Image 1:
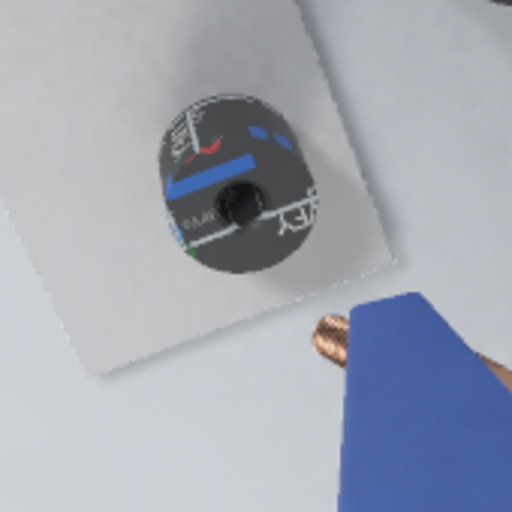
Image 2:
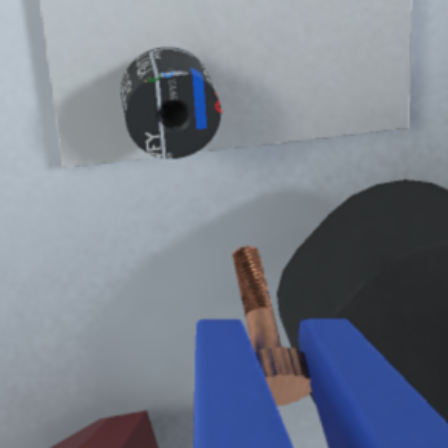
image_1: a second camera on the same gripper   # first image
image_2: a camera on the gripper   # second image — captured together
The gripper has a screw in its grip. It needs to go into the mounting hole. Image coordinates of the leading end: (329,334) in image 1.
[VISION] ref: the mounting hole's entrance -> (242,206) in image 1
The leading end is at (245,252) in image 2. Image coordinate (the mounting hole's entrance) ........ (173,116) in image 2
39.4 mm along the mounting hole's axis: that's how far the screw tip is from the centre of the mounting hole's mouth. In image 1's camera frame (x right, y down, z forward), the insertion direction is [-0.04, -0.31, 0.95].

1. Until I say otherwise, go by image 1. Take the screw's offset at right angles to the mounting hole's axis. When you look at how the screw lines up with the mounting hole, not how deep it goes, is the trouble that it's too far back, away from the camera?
No
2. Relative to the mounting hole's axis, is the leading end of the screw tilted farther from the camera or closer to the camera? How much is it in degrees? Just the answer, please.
Farther, 1.6°
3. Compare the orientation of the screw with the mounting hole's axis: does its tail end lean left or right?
Right
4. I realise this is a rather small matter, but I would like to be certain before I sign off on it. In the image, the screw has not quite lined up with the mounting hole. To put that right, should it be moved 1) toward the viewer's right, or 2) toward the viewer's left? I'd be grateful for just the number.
2
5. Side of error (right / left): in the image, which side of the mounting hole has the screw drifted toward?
Right
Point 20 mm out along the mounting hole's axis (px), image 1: (268,292)
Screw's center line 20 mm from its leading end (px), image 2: (275,385)
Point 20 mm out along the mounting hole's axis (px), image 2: (188,166)
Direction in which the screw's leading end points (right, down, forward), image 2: [-0.07, -0.73, 0.68]
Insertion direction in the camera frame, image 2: [-0.02, -0.38, 0.92]
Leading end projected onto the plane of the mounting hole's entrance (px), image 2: (204,135)
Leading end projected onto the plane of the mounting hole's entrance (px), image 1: (264,153)
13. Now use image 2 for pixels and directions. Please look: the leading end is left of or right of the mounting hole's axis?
Right
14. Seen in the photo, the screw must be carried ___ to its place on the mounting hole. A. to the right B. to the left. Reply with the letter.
B
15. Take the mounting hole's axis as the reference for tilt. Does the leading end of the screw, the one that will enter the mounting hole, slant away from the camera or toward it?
toward
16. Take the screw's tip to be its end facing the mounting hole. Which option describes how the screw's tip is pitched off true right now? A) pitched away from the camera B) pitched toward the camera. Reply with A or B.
B
